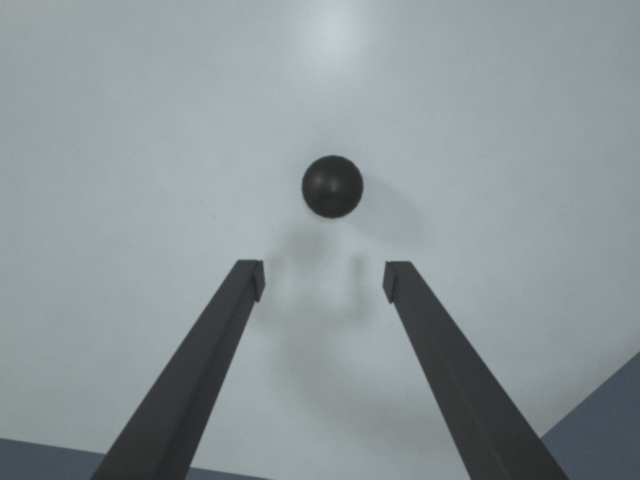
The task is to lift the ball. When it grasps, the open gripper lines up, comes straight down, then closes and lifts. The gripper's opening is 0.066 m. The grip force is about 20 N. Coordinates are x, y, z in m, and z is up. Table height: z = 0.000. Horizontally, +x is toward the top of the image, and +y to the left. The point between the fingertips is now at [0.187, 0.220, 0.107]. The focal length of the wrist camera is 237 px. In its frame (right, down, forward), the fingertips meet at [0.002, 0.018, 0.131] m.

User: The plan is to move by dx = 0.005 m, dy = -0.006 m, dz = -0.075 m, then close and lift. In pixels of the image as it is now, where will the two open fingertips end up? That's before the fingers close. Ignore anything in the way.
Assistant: [290, 220] and [369, 220]

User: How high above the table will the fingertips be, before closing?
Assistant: 0.033 m

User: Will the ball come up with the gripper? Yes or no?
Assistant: No

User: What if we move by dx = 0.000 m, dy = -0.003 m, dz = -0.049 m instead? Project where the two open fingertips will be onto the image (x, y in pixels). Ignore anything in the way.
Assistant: [282, 238] and [371, 239]

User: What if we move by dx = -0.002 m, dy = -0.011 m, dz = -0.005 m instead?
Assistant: [286, 271] and [400, 272]

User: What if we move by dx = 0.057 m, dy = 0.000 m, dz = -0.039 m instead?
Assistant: [269, 158] and [378, 159]

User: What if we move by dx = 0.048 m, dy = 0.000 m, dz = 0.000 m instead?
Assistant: [255, 184] and [395, 185]
